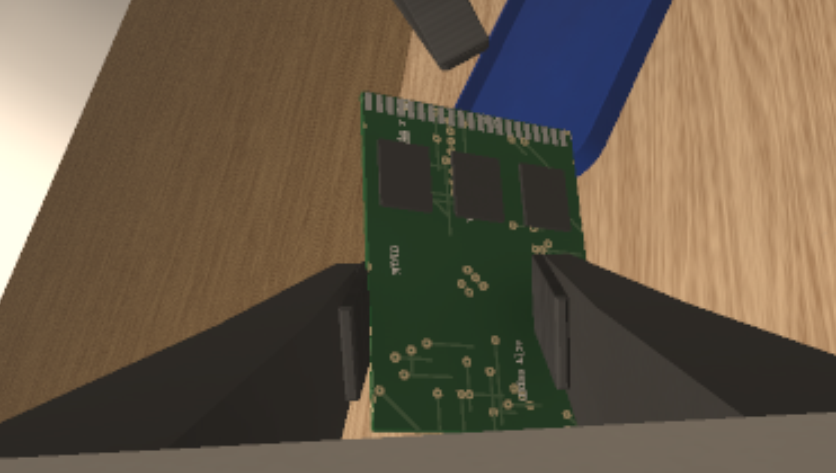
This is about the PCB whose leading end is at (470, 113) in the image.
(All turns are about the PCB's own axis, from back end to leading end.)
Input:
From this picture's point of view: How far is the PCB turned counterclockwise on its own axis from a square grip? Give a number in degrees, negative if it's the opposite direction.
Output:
-24

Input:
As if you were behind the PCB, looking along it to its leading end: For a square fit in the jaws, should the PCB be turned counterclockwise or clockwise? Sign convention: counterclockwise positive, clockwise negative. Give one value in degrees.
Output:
24
